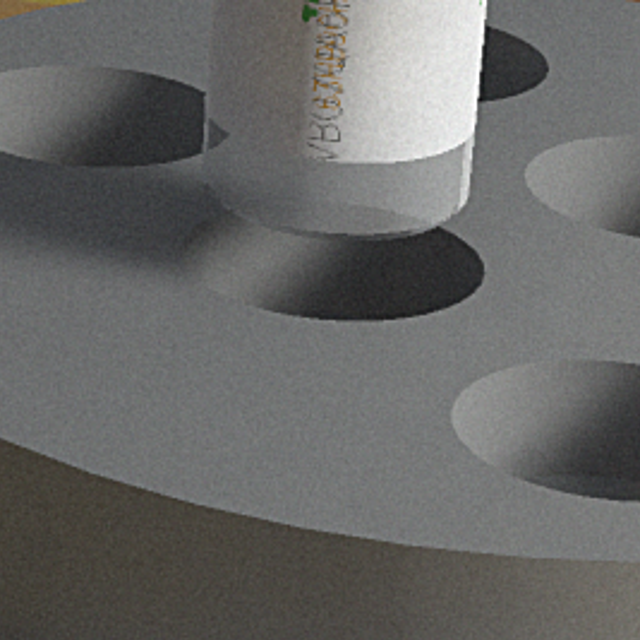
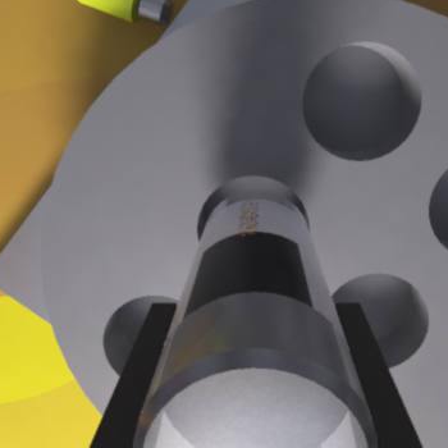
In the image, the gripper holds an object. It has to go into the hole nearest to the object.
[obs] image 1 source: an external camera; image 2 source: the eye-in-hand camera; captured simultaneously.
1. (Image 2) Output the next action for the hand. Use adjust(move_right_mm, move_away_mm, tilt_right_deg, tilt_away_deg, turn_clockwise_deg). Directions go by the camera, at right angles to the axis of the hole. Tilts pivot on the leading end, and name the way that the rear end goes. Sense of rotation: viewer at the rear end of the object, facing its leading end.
adjust(-1.3, 0.9, 0, 0, 0)
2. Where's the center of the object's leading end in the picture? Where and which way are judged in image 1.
(334, 193)
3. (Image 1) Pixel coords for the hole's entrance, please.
(333, 259)
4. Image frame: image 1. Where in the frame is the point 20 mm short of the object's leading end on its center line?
(343, 74)
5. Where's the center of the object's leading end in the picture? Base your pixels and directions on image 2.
(256, 238)
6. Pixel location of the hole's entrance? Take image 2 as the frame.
(253, 230)
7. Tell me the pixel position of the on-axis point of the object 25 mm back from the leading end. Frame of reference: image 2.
(256, 269)
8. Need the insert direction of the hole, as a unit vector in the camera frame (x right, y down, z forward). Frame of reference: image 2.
[0.00, -0.17, 0.99]
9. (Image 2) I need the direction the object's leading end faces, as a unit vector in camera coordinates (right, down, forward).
[0.00, -0.17, 0.99]
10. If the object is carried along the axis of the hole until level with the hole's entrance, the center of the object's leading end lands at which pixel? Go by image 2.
(256, 228)
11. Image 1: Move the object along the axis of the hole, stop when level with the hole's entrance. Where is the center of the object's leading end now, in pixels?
(329, 255)
